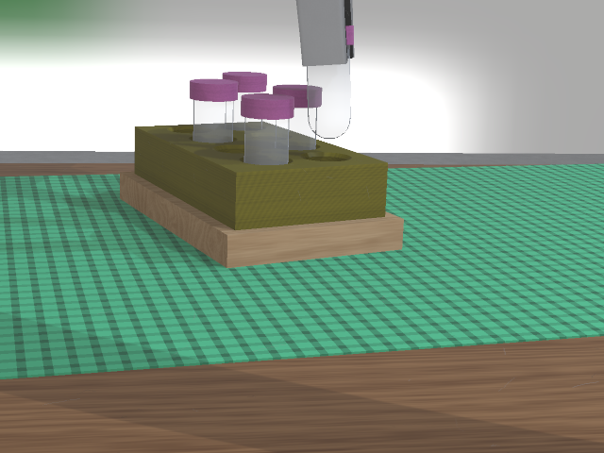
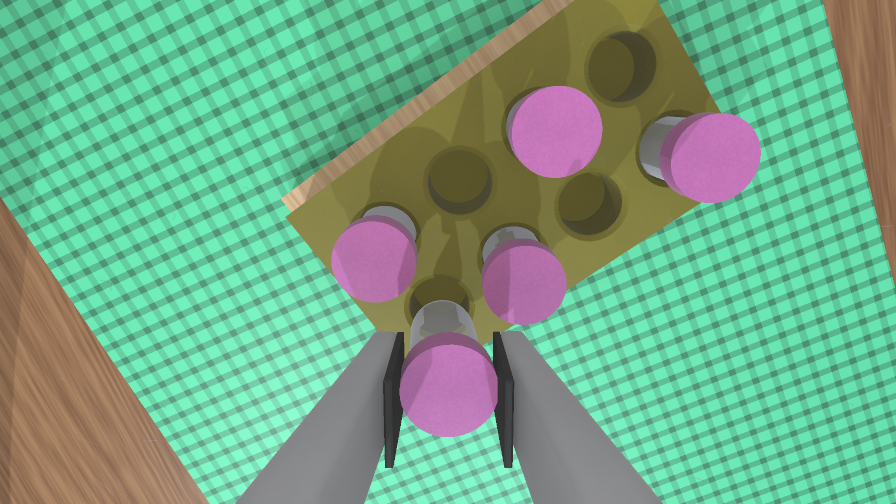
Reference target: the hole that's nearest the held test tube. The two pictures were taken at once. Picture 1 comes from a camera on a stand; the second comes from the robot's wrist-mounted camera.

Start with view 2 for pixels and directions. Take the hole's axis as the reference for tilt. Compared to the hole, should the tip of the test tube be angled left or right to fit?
Right.

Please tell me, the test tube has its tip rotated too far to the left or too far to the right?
Too far to the left.

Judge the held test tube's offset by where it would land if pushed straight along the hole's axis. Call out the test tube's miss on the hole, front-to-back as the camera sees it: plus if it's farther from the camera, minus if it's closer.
+2 mm

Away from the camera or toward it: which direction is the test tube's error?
Away from the camera.

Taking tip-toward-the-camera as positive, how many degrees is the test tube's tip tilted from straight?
-4.1 degrees

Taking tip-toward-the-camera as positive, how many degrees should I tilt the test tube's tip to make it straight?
4.1 degrees

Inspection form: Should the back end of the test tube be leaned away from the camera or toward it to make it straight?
The back end should be leaned 4.1° away from the camera.

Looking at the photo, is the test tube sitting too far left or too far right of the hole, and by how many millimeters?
Too far right, 1 mm

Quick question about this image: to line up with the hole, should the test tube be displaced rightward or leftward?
It should be displaced leftward.

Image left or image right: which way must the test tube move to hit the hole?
Image left
